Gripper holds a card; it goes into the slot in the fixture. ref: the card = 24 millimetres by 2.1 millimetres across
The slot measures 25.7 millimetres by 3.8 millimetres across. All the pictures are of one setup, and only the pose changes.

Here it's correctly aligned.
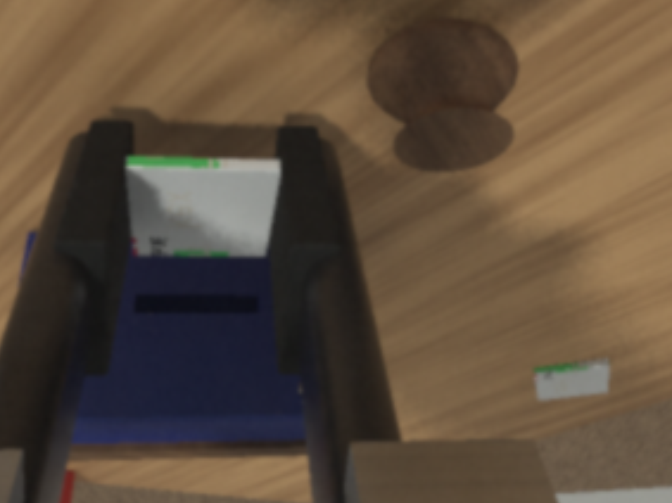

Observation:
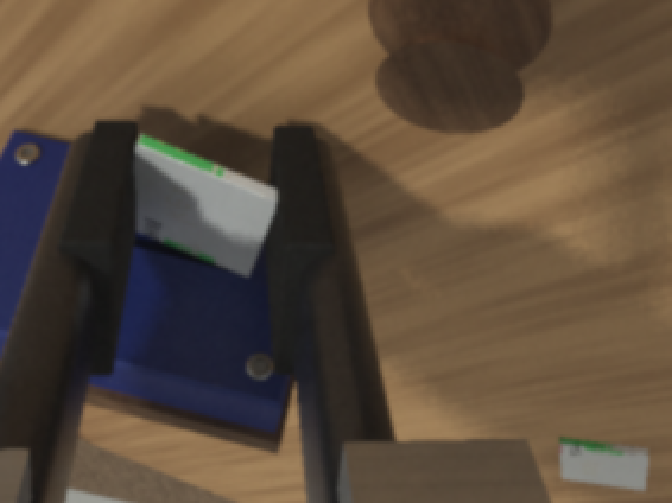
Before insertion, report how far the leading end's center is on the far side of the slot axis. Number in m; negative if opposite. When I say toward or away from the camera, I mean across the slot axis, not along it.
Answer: -0.0015
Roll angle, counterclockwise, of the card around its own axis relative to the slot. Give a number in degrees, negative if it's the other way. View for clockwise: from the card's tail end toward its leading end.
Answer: -6
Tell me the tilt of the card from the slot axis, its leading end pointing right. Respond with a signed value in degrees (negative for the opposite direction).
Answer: -4
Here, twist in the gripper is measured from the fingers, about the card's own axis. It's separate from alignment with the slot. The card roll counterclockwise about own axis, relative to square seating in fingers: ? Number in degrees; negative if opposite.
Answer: -21
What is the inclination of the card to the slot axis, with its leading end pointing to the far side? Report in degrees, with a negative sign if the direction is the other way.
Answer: 3
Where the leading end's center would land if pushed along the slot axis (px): (190, 250)
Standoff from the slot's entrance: 0.0012 m

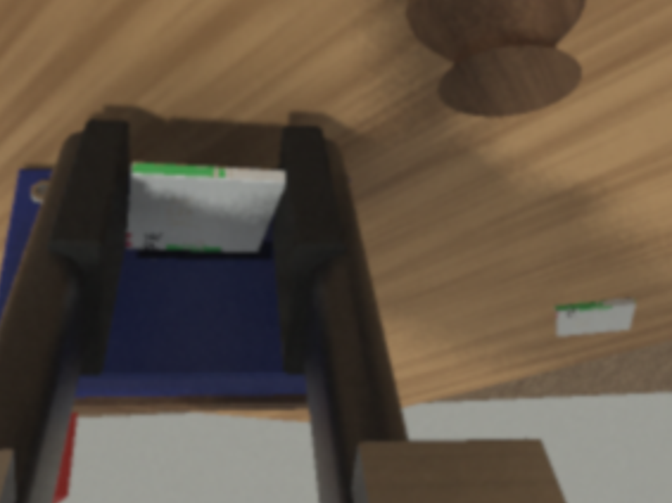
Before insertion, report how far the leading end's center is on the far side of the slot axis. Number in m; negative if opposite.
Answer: 0.0002
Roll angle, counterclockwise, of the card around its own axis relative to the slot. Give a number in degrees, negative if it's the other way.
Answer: 0
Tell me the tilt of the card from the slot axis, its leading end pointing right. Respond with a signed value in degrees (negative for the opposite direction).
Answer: -4
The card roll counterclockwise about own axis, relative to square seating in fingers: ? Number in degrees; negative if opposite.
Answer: 0
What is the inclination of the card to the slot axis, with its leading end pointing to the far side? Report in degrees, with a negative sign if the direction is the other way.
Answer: -1
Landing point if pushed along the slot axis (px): (192, 248)
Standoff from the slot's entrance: 0.0022 m

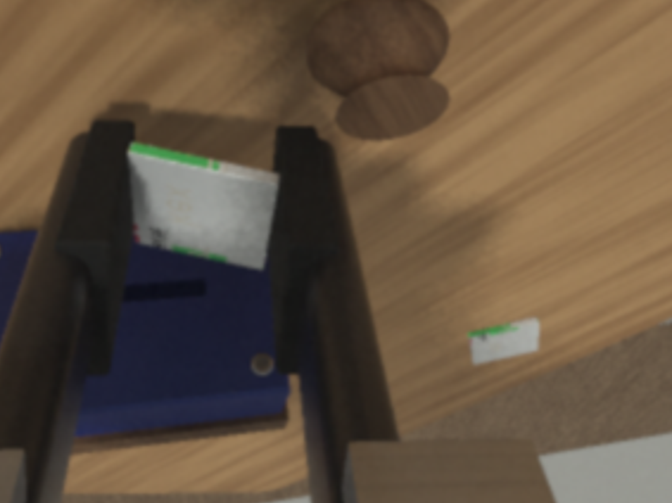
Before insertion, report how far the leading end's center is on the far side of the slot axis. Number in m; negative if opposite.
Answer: -0.0028
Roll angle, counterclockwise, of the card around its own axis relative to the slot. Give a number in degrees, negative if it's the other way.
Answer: -19
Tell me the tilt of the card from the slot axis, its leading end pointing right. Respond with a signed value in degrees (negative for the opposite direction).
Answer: 3
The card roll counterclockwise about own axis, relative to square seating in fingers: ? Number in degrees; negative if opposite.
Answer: -12
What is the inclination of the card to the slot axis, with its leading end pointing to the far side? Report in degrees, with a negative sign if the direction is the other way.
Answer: 1
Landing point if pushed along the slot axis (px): (191, 307)
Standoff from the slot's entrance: 0.0269 m

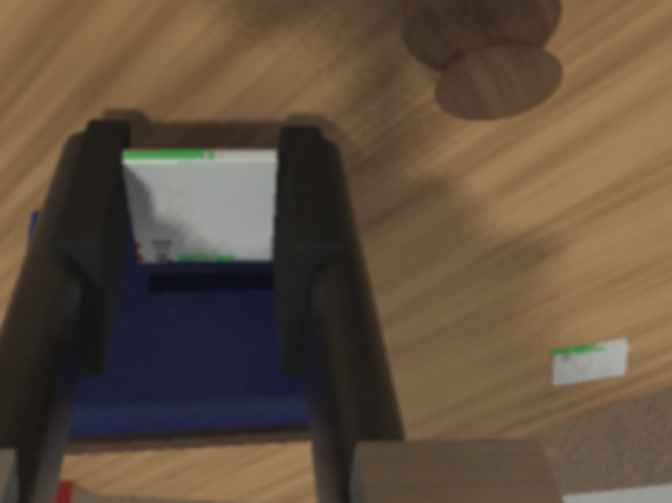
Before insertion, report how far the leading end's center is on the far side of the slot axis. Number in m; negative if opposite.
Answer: -0.0008
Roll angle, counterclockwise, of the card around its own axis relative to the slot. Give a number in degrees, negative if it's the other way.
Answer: -2
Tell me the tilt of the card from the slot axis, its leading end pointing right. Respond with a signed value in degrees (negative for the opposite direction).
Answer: 4
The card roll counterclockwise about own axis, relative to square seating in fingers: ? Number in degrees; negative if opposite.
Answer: 0
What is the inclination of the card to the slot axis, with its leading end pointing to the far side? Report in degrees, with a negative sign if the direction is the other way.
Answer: -3
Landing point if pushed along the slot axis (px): (203, 284)
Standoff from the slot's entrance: 0.0127 m

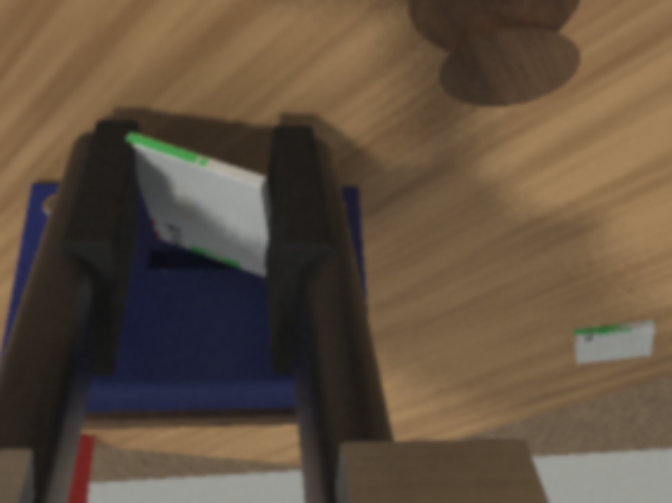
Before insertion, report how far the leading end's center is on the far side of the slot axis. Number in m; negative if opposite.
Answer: -0.0007
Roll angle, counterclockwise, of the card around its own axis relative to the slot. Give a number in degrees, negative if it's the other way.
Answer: -24
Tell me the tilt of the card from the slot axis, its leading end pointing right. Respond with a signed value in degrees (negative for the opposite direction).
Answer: 8
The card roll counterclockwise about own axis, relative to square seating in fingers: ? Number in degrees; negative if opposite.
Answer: -25
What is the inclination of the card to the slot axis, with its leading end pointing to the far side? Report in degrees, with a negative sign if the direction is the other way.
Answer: -5
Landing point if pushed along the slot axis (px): (217, 263)
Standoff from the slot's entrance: 0.0046 m
